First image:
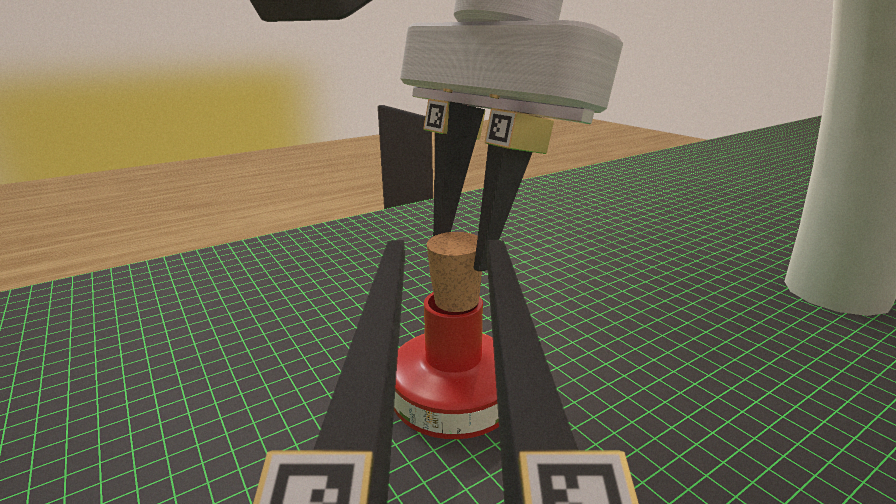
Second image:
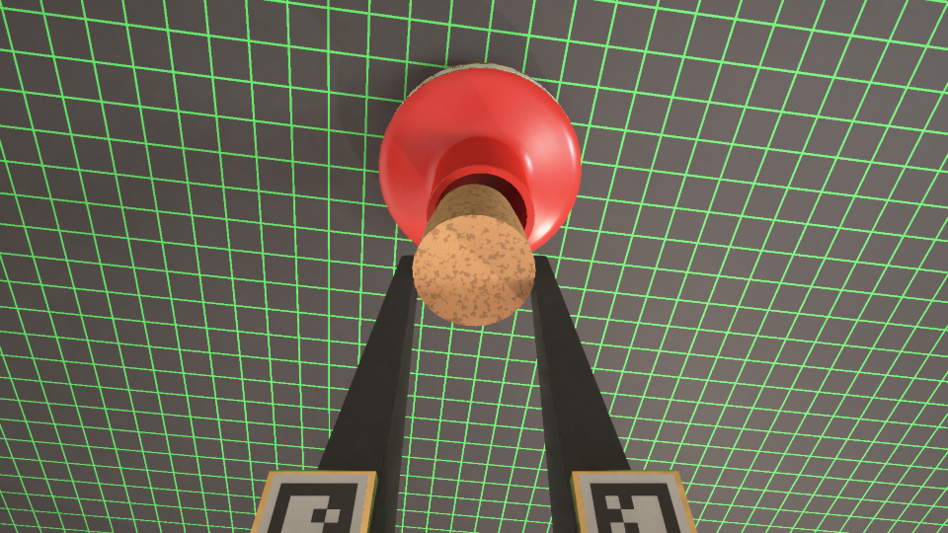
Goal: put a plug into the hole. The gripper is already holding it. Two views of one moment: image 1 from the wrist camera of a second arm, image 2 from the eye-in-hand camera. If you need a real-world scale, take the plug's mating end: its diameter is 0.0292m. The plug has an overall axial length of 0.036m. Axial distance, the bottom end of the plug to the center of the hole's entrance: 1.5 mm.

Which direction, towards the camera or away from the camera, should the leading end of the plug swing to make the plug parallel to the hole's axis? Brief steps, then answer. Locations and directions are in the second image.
If it were straight, the plug would be seen about 22° from end-on
It's seen about 20° from end-on
Its tail end leans 22 - 20 = 2° towards the camera, so its leading end points away from the camera
Answer: towards
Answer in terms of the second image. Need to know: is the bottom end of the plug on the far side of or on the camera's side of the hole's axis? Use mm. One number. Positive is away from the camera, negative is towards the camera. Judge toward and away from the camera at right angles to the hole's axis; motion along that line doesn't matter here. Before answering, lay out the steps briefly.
The second image: leading end at x=474, y=223, hole at x=480, y=218
The first image: leading end at x=456, y=300, hole at x=453, y=301
Let g be the gap along the axis, d the offset away from the second image's camera, and s the offset to the right in the second image
s ≈ -2.0 mm
In the second image it looks 1.5 mm out along the axis: 0.37 g + 0.93 d + 0.02 s = 1.5
In the first image it looks 0.9 mm out along the axis: 0.87 g + 0.33 d + 0.38 s = 0.9
Solving: g = 1.5 mm, d = 1.1 mm
Answer: 1.1
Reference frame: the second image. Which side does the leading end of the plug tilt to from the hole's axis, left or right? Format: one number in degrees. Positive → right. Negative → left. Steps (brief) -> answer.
Leading end at x=474, y=223
30 mm back along its center line: x=474, y=262
If it were straight, that would be at x=473, y=266
The difference has a component of 0.1 px right
At about 3.8 px/mm, that's 0.1 / 3.8 = 0.0 mm
Its tail end leans asin(0.0 / 30) = 0° that way
Answer: 0
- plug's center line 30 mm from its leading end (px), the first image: x=455, y=253
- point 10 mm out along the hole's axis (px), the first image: x=453, y=286
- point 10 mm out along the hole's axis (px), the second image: x=480, y=230
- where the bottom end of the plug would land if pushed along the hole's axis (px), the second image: x=474, y=221
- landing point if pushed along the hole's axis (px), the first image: x=456, y=302
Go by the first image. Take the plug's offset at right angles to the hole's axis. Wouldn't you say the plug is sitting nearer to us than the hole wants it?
Yes
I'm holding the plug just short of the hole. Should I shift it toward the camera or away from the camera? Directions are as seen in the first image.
I should shift it away from the camera.
